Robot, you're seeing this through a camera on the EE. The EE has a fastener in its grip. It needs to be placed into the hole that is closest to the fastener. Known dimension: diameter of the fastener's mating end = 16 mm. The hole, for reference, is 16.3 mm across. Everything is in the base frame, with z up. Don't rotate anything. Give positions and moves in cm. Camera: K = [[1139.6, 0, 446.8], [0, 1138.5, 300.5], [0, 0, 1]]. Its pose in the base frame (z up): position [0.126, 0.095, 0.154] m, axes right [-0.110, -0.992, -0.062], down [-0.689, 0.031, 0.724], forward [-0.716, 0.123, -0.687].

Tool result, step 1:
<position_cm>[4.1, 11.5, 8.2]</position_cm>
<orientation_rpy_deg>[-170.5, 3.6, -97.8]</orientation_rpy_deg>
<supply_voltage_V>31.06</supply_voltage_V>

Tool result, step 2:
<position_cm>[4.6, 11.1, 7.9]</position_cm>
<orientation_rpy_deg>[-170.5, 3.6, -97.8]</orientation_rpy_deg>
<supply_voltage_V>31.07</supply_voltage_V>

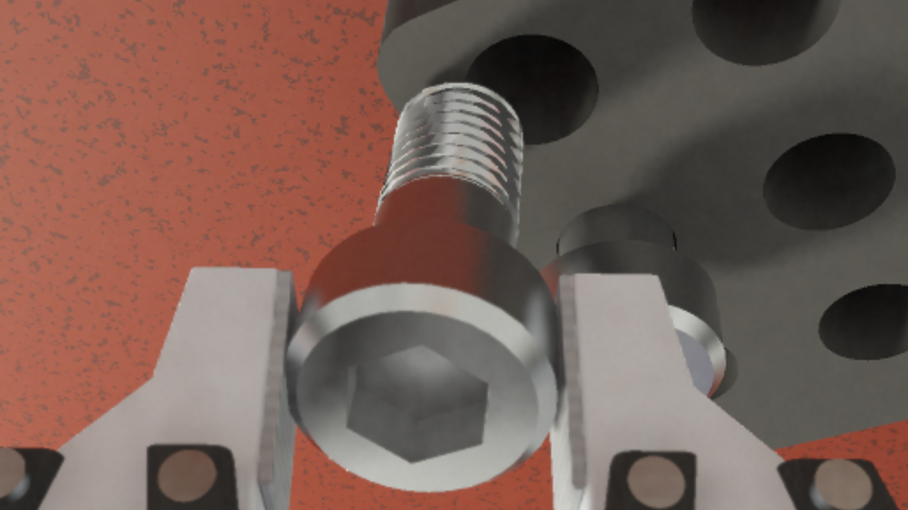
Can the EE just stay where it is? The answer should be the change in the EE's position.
[0.0, 0.0, 0.0]
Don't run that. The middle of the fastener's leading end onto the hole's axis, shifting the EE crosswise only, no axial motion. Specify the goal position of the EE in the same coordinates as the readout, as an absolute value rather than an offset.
[5.0, 10.2, 7.9]
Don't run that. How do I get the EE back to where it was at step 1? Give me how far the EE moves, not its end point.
[-0.5, 0.4, 0.3]
